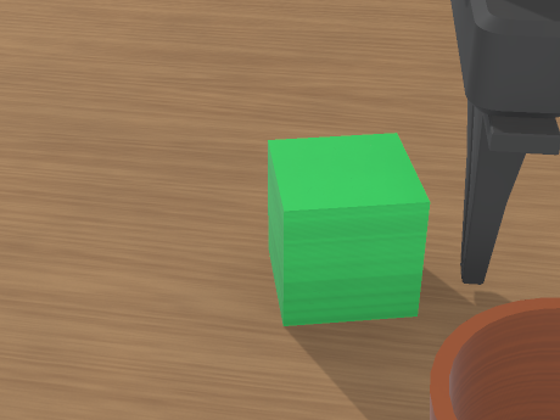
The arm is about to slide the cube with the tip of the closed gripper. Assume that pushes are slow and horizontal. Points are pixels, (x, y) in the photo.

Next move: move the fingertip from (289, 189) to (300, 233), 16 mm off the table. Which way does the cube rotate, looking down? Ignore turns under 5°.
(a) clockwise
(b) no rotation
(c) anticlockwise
c

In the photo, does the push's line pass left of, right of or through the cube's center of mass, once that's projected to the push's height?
Left of it

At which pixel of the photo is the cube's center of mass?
(341, 227)

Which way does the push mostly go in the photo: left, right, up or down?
down
